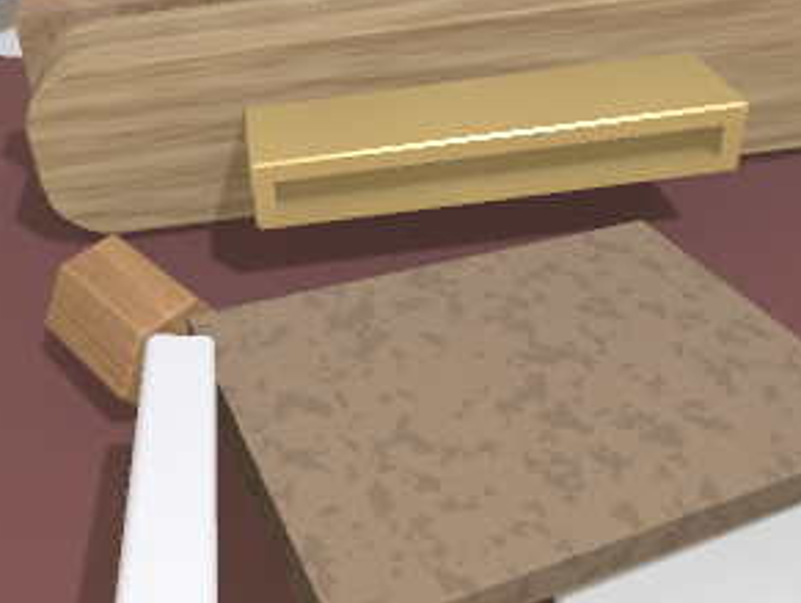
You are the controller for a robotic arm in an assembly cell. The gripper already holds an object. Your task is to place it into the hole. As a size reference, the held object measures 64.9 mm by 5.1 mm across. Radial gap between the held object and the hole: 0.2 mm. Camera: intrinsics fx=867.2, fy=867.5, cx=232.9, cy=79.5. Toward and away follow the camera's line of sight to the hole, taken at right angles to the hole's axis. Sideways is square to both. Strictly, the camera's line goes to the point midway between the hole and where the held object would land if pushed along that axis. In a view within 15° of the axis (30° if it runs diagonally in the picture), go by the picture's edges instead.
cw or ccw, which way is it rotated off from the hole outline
cw
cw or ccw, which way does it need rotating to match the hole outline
ccw
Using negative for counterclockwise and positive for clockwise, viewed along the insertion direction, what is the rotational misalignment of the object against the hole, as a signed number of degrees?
+10°
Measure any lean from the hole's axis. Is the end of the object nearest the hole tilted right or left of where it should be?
left
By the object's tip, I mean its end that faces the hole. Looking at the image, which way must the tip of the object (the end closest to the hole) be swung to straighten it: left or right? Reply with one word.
right
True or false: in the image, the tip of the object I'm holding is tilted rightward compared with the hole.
False
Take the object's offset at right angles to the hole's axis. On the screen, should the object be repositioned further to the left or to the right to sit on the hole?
It should be repositioned further to the right.
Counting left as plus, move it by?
-13.7 mm
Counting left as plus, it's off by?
13.7 mm
